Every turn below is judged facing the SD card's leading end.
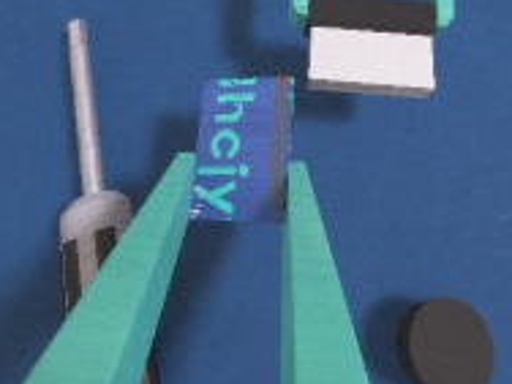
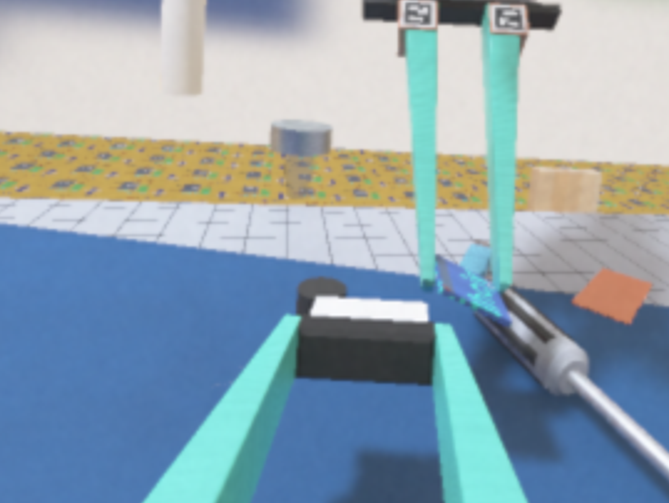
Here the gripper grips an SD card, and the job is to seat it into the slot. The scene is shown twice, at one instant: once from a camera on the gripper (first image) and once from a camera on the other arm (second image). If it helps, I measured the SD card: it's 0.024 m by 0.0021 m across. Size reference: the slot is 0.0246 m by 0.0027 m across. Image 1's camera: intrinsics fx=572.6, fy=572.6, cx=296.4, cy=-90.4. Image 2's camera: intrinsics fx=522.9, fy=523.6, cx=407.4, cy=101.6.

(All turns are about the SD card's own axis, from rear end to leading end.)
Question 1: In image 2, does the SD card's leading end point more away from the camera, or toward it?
toward
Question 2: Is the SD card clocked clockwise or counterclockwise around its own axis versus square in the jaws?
clockwise
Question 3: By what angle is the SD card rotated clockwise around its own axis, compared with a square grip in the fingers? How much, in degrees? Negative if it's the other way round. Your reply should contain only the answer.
+24
